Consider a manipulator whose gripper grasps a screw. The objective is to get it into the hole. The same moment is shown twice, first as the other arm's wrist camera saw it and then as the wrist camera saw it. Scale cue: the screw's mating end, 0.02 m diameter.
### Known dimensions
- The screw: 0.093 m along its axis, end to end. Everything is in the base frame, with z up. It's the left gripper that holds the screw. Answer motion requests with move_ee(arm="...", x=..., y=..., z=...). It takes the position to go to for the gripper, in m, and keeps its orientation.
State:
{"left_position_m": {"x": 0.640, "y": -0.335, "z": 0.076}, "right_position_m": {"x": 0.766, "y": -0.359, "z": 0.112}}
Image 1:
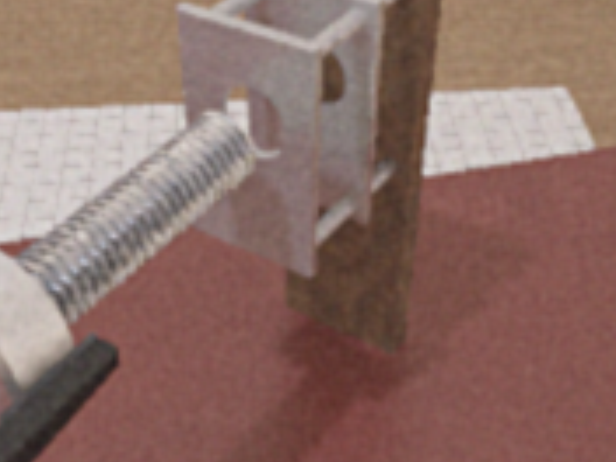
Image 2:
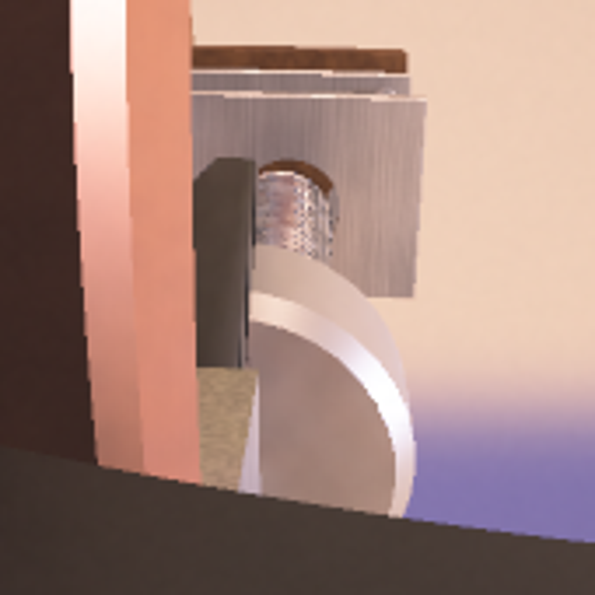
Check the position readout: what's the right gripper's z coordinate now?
0.112 m
